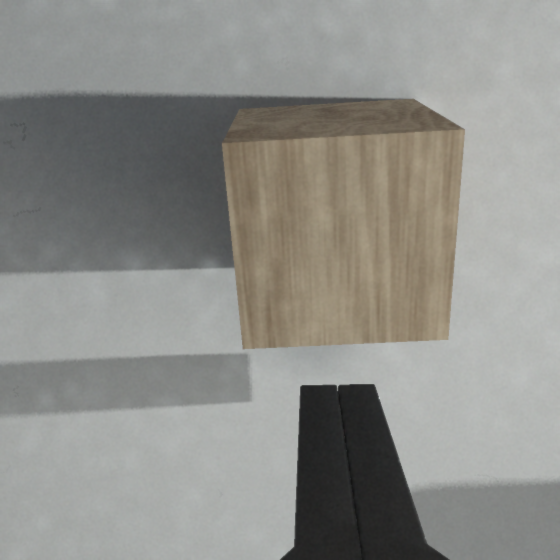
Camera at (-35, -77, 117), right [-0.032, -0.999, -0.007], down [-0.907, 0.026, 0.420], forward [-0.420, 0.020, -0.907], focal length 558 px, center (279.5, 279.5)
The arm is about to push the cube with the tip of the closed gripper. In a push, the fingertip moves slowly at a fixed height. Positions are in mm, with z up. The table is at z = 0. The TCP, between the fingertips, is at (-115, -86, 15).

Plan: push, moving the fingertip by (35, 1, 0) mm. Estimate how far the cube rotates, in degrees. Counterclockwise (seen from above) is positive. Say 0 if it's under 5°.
0

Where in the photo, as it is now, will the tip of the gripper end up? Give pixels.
(332, 270)

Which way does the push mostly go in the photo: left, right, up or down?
up
